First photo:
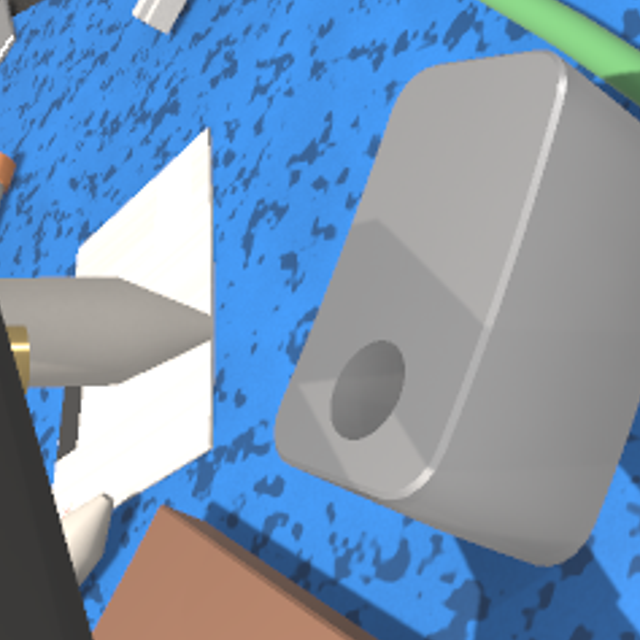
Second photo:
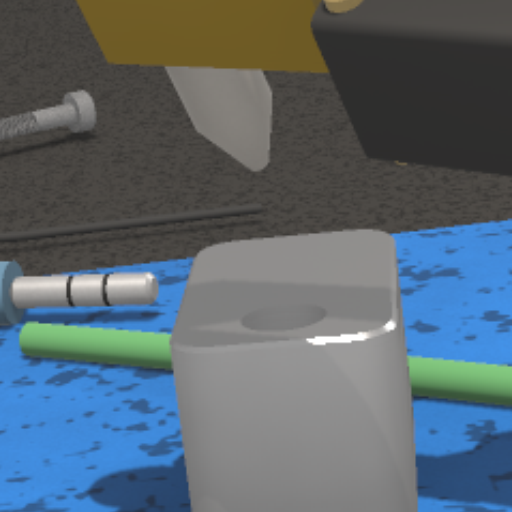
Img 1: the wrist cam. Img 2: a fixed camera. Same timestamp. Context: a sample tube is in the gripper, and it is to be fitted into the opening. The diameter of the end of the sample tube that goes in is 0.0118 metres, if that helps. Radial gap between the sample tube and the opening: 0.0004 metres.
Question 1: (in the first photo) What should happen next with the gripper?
Swing the sample tube's rear end 27° up in the image and 10° closer to the camera, pivoting on its tip. Move the sample tube 1.7 mm up in the image and 0.5 mm closer to the camera. Then guide it straight in.
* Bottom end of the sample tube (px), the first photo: [209, 327]
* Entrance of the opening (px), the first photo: [366, 389]
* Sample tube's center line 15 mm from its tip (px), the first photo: [76, 331]
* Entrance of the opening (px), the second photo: [283, 317]
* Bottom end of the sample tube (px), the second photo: [258, 163]
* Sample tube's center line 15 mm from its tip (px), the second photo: [221, 85]
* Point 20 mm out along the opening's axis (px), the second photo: [267, 184]
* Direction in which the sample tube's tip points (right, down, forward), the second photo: [0.40, 0.73, 0.56]
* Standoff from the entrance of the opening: 23.6 mm
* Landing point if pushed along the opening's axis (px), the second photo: [277, 321]
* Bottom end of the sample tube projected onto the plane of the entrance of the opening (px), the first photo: [358, 401]
